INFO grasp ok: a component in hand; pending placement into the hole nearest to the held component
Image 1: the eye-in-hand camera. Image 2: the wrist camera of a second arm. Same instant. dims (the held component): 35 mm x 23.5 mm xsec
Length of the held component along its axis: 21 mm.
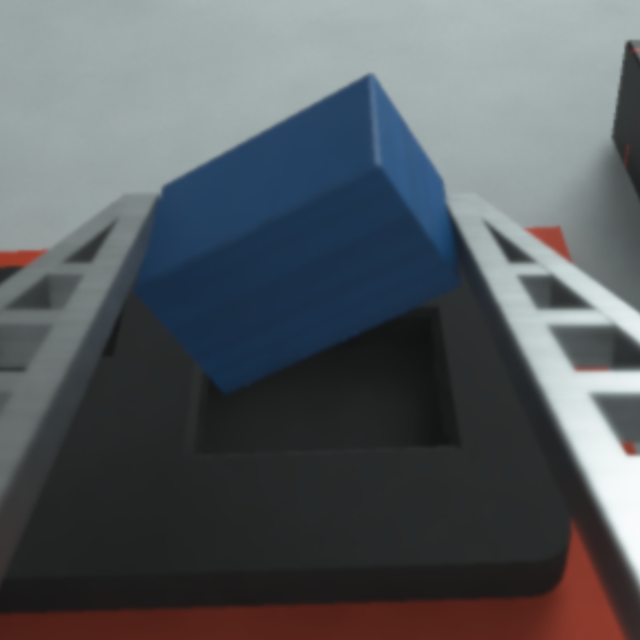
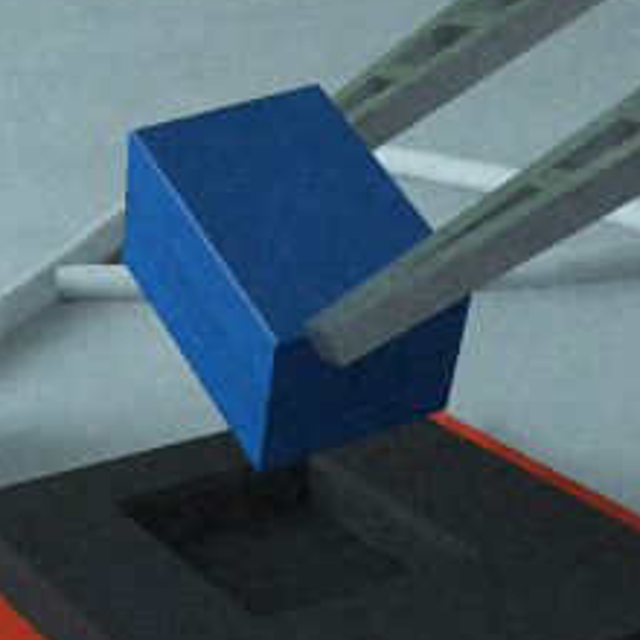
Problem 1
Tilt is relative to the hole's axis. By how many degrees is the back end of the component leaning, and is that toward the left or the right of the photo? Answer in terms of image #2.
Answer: 8°, toward the right.

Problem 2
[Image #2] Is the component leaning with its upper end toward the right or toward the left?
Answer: Its upper end is leaning toward the right.

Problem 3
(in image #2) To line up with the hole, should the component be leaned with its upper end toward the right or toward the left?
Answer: Its upper end should be leaned toward the left.

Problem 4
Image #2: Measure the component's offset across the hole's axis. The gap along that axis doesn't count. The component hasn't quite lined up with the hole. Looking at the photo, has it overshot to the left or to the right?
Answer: It has overshot to the right.

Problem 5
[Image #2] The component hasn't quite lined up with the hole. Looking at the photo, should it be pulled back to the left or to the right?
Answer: It should be pulled back to the left.

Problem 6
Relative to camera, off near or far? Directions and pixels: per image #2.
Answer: Far

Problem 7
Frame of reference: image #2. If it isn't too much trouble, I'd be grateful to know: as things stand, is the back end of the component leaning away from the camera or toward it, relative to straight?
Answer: Toward

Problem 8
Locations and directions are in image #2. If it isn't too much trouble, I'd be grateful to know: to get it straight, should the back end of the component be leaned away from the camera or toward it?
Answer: Away
